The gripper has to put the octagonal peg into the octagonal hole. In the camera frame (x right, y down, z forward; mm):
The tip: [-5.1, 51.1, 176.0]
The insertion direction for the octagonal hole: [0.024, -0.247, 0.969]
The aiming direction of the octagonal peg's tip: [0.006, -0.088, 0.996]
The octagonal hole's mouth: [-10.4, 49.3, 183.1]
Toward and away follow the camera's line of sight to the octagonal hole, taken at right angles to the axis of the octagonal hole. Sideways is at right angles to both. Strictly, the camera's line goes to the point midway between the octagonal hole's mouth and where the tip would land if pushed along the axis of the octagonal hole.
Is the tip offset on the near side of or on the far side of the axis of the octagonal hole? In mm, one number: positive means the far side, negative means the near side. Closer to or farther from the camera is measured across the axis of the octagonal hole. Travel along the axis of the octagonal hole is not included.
-1
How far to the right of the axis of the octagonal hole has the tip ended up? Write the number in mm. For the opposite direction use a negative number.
5
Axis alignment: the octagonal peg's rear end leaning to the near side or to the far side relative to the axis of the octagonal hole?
Near side
